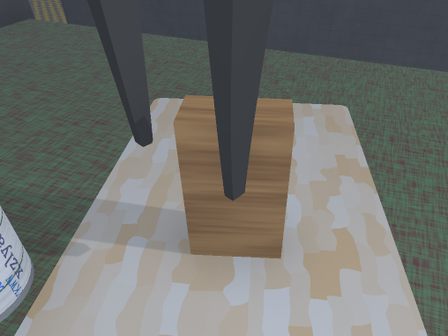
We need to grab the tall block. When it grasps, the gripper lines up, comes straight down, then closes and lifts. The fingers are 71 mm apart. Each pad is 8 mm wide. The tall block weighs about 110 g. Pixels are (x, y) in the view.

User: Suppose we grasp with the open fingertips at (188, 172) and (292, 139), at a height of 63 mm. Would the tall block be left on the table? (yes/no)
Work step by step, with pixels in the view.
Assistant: Way in: a finger hits the tall block at (173, 122).
Answer: yes
